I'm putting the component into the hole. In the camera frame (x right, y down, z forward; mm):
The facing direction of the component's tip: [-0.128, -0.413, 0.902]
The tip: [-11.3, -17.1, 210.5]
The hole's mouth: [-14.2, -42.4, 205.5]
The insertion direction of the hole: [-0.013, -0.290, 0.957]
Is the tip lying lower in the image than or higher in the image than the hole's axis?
lower
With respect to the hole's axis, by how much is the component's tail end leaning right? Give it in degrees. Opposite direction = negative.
+7
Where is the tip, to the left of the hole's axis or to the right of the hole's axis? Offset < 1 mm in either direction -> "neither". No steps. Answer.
right
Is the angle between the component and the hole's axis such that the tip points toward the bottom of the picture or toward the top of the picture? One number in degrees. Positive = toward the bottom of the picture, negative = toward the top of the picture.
-8
